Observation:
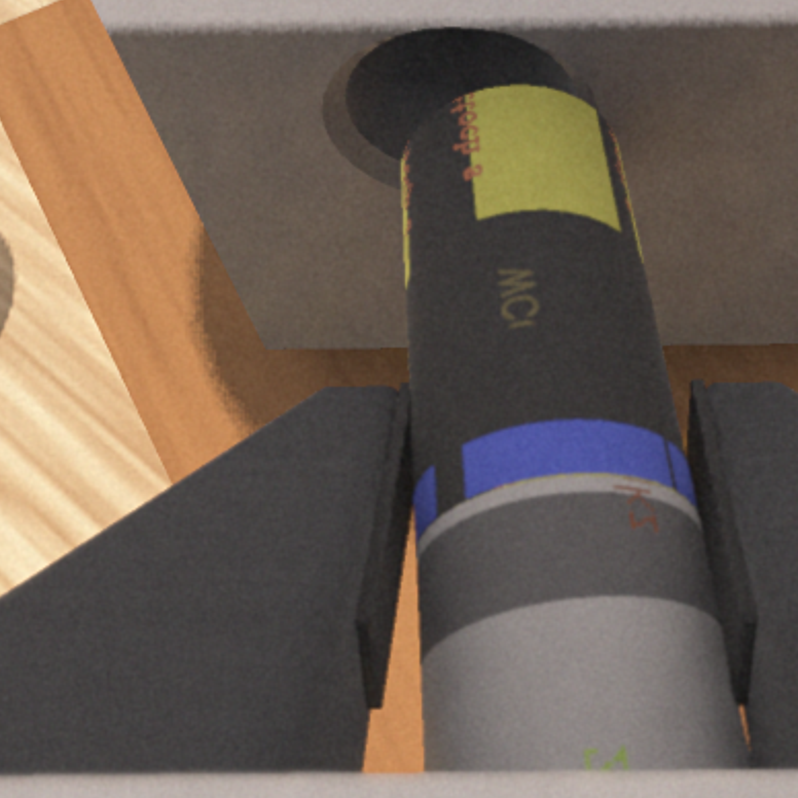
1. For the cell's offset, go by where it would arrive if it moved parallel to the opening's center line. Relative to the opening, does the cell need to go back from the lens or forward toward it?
Forward toward the lens, 1.5 mm.
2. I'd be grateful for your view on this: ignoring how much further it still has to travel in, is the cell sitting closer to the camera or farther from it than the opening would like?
farther
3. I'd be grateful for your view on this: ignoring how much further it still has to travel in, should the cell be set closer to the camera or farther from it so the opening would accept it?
closer
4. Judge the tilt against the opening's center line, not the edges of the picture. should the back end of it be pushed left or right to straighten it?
left
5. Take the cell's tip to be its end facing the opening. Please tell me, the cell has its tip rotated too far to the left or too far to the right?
Too far to the left.
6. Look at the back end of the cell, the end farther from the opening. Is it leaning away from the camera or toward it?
Toward it
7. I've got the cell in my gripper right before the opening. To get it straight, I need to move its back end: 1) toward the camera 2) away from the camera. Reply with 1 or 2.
2
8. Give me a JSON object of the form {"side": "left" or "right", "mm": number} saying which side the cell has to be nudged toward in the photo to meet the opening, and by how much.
{"side": "left", "mm": 4.8}
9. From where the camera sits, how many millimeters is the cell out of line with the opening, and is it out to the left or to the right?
4.8 mm, to the right
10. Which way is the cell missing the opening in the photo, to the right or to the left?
It's missing it to the right.
